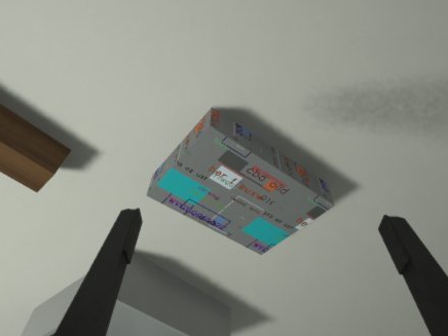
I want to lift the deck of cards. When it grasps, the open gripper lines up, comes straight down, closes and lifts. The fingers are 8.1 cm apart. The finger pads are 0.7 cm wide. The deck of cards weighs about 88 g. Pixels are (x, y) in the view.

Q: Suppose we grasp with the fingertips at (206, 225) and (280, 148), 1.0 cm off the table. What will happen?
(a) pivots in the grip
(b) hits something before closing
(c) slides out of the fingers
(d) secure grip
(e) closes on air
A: d
